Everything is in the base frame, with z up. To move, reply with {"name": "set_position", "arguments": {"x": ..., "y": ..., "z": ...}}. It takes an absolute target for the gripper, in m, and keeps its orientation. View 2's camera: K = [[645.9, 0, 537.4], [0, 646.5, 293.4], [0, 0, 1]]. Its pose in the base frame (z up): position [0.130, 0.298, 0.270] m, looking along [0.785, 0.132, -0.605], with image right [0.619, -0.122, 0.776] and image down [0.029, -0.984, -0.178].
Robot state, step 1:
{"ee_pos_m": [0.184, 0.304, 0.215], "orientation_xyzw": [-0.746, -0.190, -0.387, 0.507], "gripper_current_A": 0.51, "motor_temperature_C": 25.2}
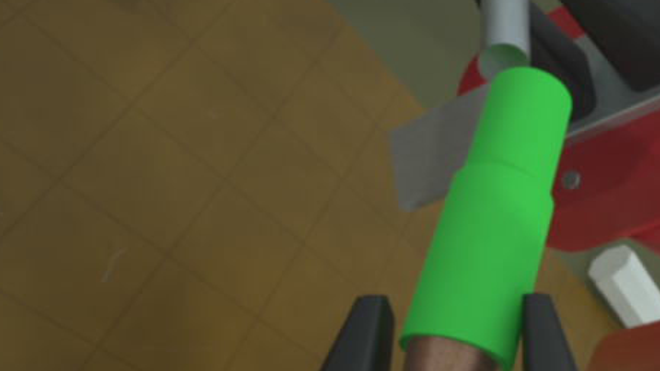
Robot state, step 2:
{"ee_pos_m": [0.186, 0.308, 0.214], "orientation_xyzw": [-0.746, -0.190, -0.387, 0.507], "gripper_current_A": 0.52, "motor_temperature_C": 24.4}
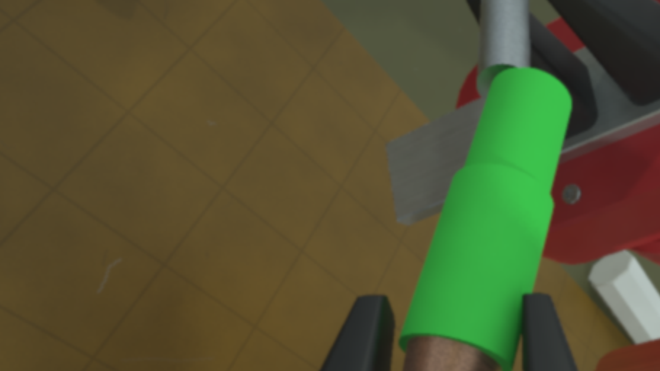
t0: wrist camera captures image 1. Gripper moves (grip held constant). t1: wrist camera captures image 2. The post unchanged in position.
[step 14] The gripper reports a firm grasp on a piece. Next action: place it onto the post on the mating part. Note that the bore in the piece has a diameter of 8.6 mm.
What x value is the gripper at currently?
0.186 m
